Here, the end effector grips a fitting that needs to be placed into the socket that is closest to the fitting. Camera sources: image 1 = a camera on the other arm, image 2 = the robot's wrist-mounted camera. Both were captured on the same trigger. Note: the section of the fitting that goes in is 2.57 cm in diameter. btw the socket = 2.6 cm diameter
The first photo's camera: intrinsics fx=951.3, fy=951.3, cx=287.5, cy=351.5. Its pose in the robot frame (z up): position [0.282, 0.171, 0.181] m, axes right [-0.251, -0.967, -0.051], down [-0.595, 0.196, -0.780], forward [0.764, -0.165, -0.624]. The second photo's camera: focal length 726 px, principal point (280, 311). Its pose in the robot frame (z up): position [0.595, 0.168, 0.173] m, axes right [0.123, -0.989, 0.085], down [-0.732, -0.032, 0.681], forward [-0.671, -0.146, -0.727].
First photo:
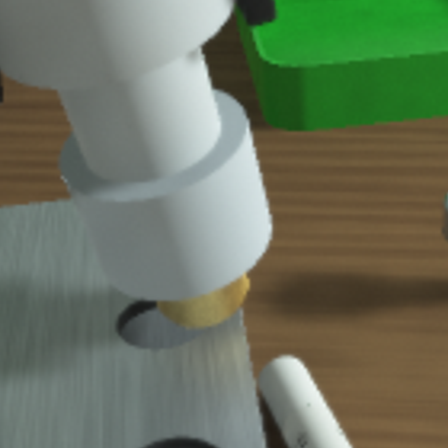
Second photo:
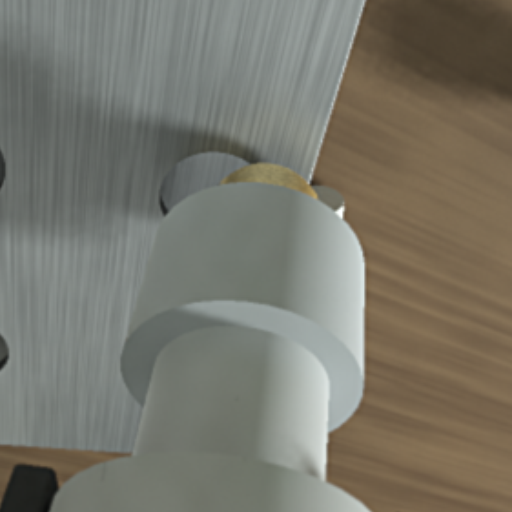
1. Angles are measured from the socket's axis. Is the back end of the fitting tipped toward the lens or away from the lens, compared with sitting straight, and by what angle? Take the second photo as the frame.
Away from the lens, 5°
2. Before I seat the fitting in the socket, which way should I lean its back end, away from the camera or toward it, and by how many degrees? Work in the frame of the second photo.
Toward the camera, by 5 degrees.
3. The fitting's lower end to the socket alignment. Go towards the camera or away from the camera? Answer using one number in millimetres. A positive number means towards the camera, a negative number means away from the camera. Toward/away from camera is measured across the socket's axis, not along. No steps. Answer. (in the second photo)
-0.3
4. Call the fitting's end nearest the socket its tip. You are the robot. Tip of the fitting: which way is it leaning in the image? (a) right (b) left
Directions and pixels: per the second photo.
a
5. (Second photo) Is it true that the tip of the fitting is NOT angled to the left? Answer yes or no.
yes
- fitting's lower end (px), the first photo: (204, 298)
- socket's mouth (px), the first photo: (163, 320)
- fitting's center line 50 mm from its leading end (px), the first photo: (155, 149)
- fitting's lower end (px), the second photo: (267, 202)
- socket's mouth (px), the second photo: (213, 199)
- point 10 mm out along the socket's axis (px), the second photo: (214, 224)
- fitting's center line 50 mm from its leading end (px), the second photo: (243, 370)
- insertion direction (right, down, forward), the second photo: [-0.09, -0.68, 0.73]
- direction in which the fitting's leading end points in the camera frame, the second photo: [0.08, -0.74, 0.66]
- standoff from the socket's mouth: 3.1 mm
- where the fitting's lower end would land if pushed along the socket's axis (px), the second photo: (266, 195)
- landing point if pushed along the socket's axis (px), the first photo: (205, 307)
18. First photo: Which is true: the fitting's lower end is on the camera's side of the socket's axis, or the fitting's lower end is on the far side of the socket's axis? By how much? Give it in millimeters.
far side, 3.2 mm
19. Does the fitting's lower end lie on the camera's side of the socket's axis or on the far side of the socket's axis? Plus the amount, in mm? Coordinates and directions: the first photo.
far side, 3.2 mm
